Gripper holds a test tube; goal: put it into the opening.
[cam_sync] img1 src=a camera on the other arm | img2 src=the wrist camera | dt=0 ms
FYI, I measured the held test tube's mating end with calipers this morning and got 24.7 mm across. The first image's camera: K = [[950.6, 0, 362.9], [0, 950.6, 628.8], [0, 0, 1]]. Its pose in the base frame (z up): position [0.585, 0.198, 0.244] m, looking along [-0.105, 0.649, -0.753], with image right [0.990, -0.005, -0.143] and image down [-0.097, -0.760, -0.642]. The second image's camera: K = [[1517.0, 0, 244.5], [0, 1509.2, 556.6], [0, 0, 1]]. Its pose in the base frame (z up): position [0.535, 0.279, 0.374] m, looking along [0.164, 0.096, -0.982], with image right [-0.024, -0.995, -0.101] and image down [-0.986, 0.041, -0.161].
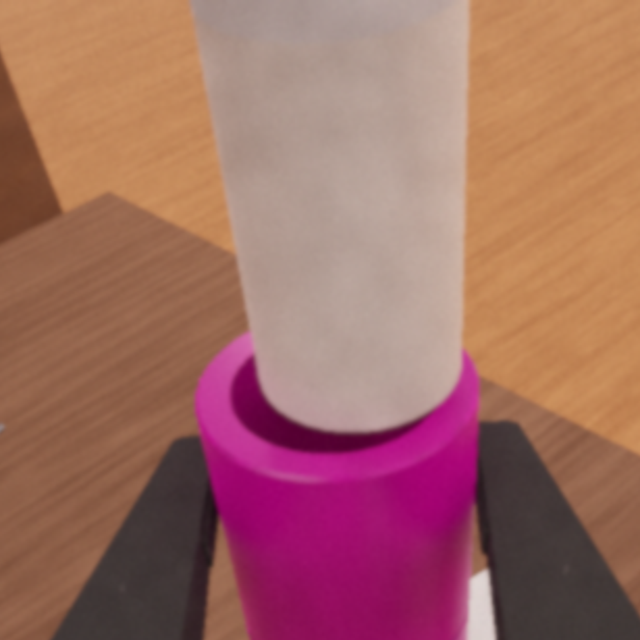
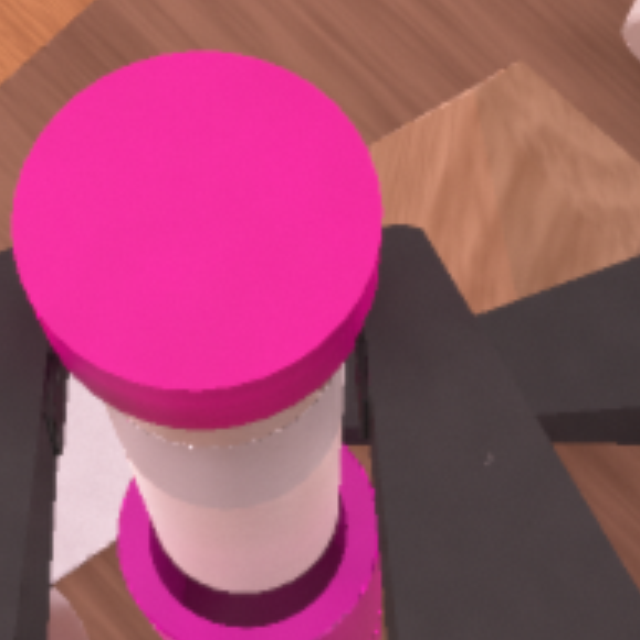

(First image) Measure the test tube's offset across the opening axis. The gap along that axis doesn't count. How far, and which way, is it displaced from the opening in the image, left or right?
3 mm right
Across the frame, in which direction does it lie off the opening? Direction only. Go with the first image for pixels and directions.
right
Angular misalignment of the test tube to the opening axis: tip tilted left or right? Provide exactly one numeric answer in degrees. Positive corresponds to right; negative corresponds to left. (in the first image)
1
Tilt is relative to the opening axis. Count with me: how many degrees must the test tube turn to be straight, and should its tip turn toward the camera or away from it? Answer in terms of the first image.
2 degrees, toward the camera.
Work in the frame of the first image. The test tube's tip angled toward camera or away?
away
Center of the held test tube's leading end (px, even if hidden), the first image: [360, 370]
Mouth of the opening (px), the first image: [336, 384]
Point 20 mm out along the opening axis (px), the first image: [321, 229]
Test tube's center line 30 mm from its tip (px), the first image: [340, 118]
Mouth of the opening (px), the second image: [247, 530]
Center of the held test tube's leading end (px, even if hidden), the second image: [245, 504]
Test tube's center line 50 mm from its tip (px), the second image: [222, 369]
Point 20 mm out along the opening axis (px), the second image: [232, 487]
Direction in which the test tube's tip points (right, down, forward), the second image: [0.05, 0.24, 0.97]
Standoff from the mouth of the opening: 0.2 cm
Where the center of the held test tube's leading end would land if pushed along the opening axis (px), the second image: [246, 508]
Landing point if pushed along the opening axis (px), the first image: [361, 382]
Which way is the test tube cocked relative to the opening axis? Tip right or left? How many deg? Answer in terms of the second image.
Left, 2 degrees
